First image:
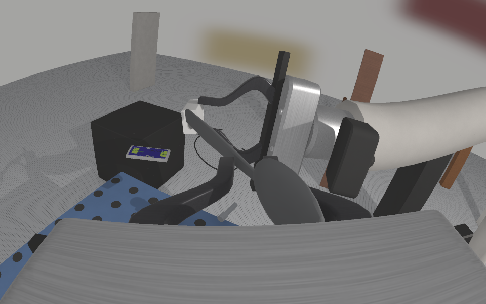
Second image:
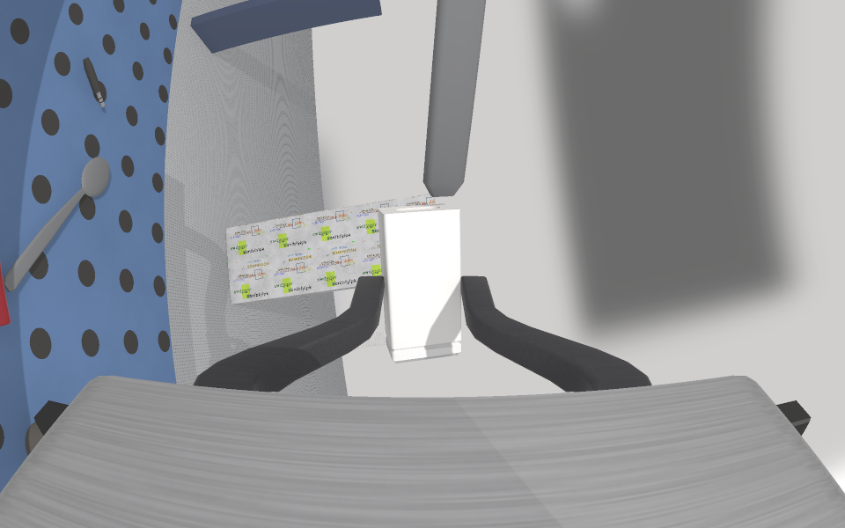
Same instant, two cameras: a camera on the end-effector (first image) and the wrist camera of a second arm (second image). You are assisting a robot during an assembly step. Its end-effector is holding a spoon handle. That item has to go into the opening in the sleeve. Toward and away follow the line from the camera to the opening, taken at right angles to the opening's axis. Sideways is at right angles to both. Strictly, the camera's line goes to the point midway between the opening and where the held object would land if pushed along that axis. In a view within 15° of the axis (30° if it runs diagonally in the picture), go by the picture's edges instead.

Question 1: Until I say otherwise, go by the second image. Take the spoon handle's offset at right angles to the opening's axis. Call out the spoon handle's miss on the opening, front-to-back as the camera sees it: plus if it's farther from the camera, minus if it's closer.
+3 mm

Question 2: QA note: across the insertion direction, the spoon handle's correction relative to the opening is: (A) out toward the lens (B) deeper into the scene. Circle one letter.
A

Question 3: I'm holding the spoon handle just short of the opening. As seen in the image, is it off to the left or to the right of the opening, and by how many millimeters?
To the right, 7 mm

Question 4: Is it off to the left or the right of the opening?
right

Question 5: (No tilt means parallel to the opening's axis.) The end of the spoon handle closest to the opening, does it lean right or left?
It leans left.

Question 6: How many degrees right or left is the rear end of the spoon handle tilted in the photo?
6° right.

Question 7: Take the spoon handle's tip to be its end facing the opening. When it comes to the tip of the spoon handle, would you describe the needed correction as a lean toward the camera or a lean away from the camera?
Toward

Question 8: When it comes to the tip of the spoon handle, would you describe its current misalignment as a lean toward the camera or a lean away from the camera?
Away

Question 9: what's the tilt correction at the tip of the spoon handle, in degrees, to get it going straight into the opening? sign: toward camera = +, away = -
+24°
